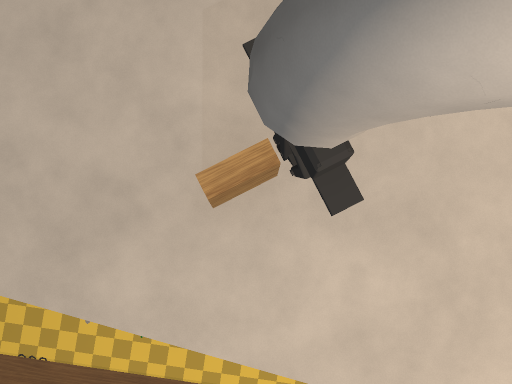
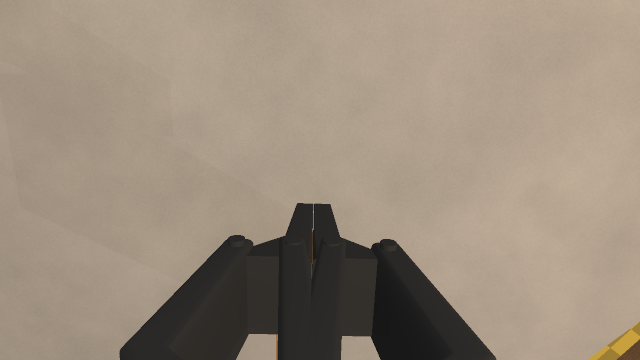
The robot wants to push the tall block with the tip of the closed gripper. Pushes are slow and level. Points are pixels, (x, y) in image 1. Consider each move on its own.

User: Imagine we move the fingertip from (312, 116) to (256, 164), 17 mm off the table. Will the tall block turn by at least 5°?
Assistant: No

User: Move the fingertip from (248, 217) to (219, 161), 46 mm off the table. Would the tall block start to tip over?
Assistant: Yes

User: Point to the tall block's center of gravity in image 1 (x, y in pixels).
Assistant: (238, 175)

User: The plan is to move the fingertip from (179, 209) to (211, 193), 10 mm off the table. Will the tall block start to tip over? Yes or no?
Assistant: No

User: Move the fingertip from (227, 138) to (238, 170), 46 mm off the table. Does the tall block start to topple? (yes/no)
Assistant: yes

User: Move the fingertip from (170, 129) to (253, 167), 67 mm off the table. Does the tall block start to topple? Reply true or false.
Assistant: true

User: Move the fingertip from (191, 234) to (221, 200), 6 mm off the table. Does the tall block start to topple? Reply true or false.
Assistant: false

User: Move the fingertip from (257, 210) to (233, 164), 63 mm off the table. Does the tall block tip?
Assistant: Yes.
